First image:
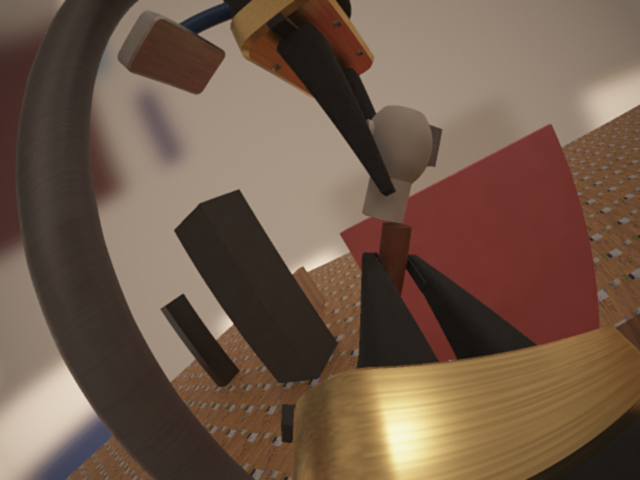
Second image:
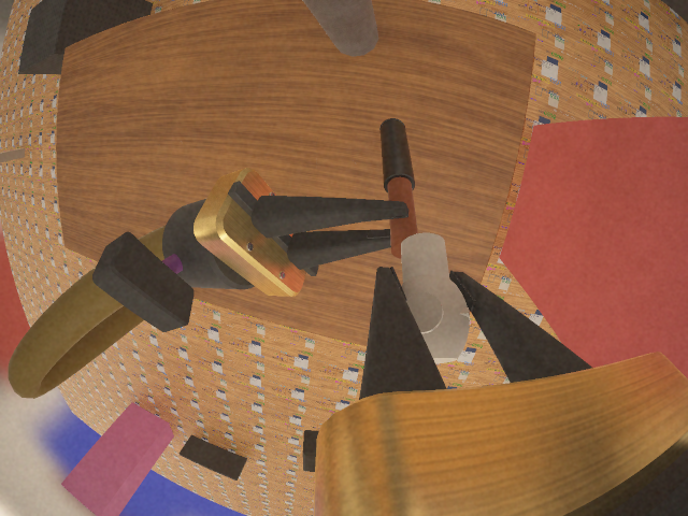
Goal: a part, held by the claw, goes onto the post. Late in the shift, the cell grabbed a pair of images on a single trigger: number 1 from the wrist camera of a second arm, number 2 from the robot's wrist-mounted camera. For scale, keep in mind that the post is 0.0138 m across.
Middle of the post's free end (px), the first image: (397, 225)
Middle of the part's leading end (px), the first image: (382, 217)
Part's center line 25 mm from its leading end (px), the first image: (393, 167)
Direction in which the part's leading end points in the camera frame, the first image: [-0.20, 0.95, 0.24]
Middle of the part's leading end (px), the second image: (422, 244)
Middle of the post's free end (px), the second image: (405, 250)
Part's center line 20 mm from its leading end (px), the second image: (426, 285)
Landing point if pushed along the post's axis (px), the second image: (422, 241)
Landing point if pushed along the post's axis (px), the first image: (381, 221)

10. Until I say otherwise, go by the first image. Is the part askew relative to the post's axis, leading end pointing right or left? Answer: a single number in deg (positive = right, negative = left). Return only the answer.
-7

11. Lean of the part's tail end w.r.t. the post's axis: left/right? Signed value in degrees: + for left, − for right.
-7

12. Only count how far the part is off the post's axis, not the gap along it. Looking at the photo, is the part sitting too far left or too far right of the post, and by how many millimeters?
Too far left, 8 mm

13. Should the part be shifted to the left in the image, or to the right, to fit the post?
It should be shifted to the right.

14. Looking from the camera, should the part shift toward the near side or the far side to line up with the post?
Near side
